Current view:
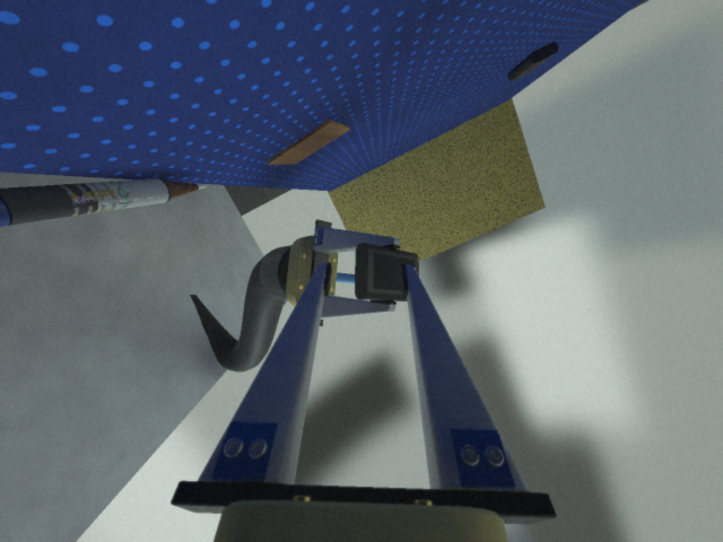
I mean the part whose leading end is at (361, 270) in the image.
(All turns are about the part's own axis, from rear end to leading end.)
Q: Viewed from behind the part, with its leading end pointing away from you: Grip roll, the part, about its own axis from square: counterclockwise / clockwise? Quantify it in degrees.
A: Clockwise, 6 degrees

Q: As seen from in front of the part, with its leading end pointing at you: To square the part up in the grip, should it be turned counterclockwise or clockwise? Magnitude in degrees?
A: Clockwise, 6 degrees

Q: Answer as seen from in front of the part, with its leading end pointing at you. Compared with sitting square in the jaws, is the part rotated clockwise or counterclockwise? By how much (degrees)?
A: Counterclockwise, 6 degrees
